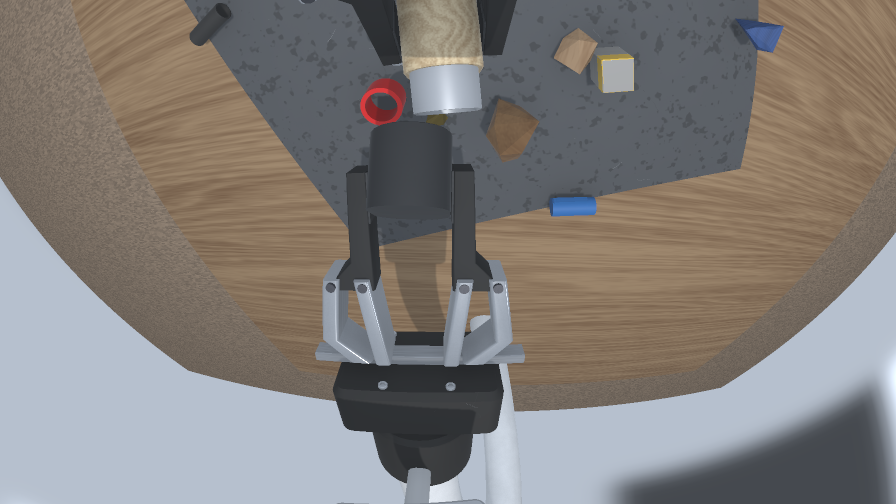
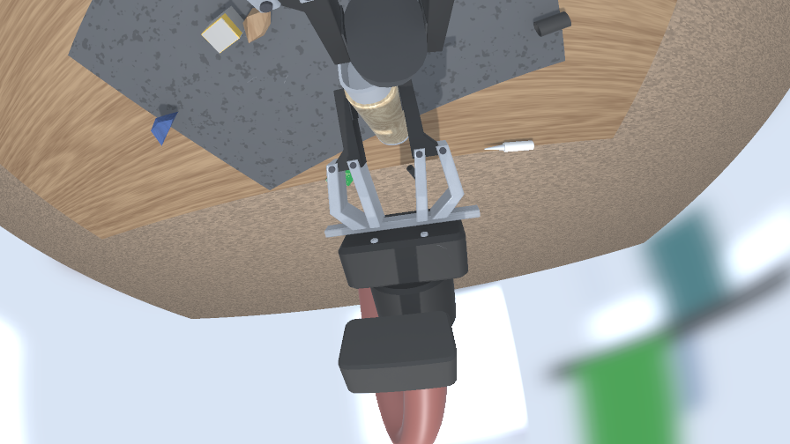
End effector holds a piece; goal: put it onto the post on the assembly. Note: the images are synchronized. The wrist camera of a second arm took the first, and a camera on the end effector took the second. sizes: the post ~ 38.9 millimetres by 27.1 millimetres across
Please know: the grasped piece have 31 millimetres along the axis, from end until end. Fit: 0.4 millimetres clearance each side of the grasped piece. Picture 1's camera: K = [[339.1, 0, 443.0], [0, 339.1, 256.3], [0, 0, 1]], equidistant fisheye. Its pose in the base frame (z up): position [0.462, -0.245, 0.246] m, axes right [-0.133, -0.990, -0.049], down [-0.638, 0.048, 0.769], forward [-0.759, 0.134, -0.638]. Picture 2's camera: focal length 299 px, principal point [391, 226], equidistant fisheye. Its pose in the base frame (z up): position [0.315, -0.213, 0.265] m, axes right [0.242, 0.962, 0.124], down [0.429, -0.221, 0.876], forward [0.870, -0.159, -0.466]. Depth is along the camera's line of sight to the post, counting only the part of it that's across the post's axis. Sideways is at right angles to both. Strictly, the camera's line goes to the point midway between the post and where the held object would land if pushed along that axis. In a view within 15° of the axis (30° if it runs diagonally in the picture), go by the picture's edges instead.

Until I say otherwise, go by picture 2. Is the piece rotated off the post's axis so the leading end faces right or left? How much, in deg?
Left, 2°
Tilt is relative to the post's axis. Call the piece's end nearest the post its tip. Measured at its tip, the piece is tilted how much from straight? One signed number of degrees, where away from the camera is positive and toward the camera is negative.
+23°
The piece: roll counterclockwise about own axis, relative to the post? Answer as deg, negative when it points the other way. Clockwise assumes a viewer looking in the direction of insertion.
-2
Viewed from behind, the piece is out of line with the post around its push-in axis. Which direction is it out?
Clockwise
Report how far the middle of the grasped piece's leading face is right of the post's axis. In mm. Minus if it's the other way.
15.4
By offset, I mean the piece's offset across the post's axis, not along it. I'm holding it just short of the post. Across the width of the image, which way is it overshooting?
To the right.
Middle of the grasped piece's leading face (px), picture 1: [412, 141]
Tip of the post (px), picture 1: [447, 111]
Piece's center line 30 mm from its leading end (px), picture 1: [409, 211]
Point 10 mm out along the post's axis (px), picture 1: [450, 135]
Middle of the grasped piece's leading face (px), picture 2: [385, 46]
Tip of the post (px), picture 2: [361, 62]
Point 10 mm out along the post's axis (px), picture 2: [356, 53]
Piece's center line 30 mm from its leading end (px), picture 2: [385, 32]
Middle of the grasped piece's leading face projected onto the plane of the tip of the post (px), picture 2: [389, 56]
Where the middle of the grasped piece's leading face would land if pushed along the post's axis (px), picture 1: [410, 115]
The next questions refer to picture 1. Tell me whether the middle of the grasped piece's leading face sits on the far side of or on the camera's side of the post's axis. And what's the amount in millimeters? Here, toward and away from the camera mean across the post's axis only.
Far side, 0.9 mm
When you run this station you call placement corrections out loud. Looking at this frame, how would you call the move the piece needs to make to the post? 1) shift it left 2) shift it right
2
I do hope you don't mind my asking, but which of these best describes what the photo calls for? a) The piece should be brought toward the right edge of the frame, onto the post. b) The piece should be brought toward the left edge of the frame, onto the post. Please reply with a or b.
a
